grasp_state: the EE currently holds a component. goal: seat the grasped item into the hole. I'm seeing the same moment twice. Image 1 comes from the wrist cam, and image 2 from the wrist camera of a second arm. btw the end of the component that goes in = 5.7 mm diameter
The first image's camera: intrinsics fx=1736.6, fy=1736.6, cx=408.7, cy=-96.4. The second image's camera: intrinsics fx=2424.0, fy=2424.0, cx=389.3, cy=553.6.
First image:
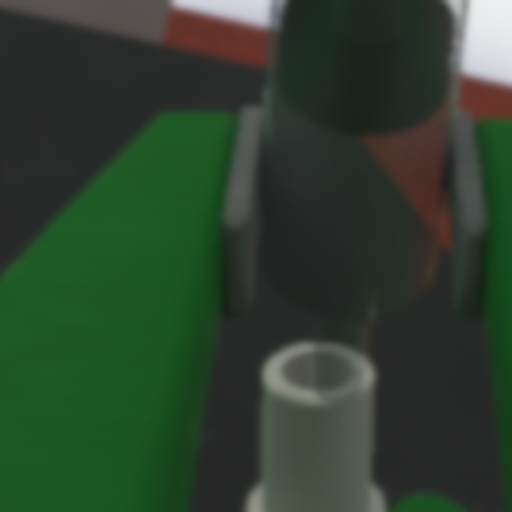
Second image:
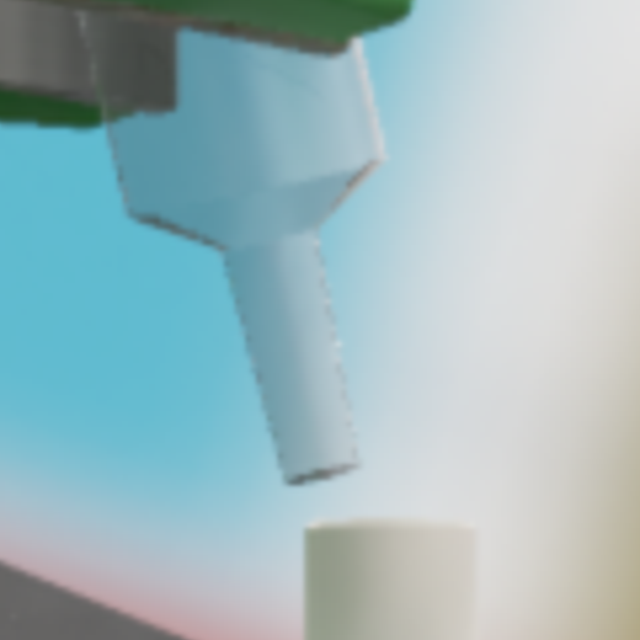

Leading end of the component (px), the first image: [336, 384]
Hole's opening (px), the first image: [318, 370]
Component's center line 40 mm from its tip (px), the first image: [366, 48]
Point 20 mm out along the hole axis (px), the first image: [321, 180]
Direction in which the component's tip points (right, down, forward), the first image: [-0.08, 0.82, 0.57]
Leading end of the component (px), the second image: [322, 474]
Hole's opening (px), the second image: [389, 523]
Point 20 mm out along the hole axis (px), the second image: [389, 200]
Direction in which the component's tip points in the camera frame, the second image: [0.22, 0.96, 0.18]
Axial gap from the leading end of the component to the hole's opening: 2.5 mm
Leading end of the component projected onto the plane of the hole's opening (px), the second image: [322, 517]
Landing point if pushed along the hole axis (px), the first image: [336, 408]

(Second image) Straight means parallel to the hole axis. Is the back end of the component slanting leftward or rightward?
It slants leftward.

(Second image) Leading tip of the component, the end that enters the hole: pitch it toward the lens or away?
Toward the lens

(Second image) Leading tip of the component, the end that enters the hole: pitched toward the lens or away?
Away

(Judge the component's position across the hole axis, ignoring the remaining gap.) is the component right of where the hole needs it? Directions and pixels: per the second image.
no

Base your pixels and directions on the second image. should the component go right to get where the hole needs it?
yes

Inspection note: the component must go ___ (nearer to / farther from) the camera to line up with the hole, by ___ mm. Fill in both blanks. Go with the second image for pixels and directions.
Farther from, 5.3 mm

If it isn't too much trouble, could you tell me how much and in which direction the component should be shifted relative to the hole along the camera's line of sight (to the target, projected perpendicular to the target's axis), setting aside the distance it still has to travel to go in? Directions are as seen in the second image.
5.3 mm away from the camera
